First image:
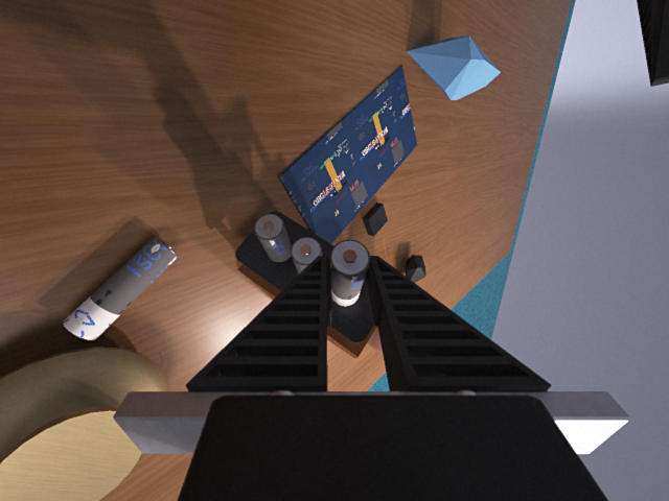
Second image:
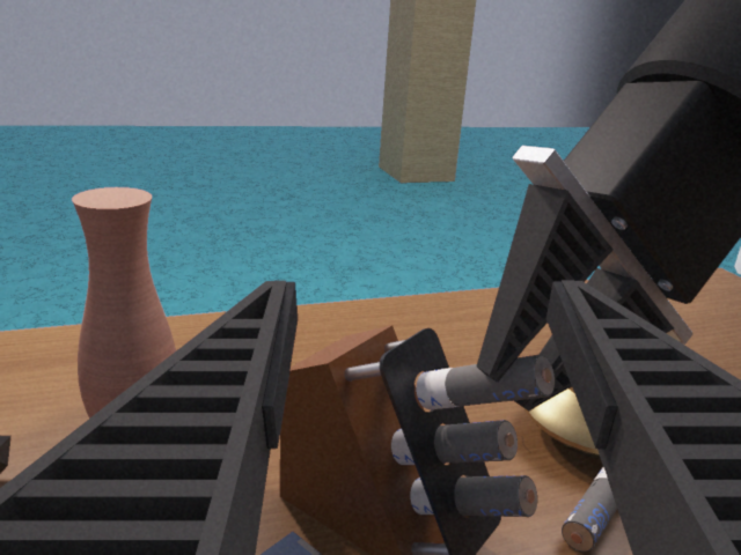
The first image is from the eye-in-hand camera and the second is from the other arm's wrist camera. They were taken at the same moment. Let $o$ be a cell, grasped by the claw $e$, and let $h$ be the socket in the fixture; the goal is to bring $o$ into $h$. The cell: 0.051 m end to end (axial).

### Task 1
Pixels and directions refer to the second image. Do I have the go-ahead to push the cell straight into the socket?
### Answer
Yes. It's lined up and straight, so slide it straight in.
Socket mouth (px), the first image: (344, 292)
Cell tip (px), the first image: (345, 292)
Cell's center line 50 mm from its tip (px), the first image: (350, 257)
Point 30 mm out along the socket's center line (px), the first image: (347, 274)
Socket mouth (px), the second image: (427, 391)
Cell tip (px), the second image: (427, 390)
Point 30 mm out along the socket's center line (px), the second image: (493, 382)
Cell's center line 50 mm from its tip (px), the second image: (544, 375)
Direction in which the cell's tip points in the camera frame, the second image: [-0.72, 0.22, 0.66]
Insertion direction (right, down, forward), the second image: [-0.72, 0.22, 0.65]
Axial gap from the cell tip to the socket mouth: 0.2 mm
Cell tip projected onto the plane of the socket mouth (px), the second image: (427, 391)
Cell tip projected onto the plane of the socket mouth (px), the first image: (345, 292)
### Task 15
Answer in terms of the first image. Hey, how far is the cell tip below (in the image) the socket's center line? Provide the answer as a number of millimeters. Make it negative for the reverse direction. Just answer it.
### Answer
0.1
